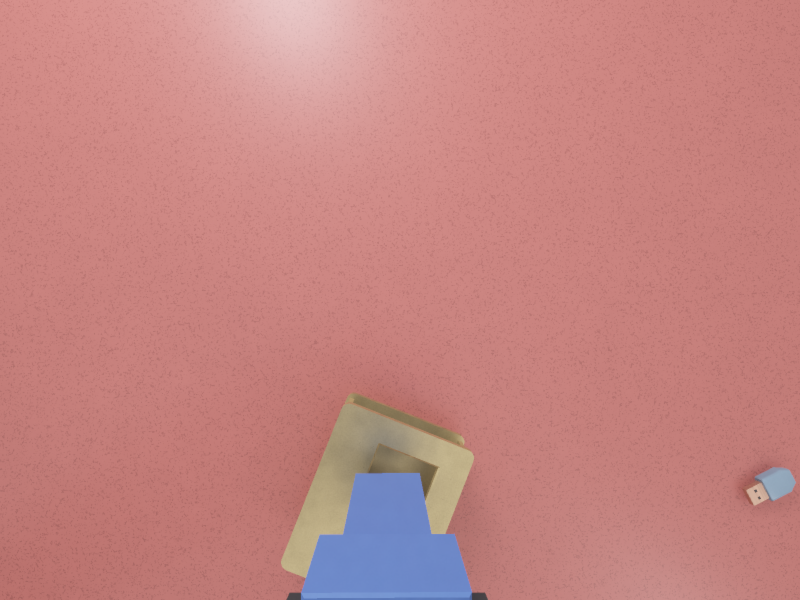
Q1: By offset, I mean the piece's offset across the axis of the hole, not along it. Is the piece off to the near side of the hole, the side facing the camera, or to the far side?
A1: far

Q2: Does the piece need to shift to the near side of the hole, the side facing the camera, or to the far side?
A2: near

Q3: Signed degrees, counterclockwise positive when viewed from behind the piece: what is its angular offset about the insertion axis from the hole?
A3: +22

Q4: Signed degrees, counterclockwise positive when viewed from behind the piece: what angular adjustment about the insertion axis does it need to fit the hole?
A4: -22

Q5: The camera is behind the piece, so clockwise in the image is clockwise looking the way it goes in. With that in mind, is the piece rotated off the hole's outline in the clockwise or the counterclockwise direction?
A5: It's rotated off in the counterclockwise direction.

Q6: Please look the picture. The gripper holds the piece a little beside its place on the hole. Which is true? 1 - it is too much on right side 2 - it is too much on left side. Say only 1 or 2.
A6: 2

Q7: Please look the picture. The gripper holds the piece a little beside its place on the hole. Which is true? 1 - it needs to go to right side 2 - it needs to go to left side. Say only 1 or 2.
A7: 1

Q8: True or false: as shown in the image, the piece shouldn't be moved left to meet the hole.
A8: True
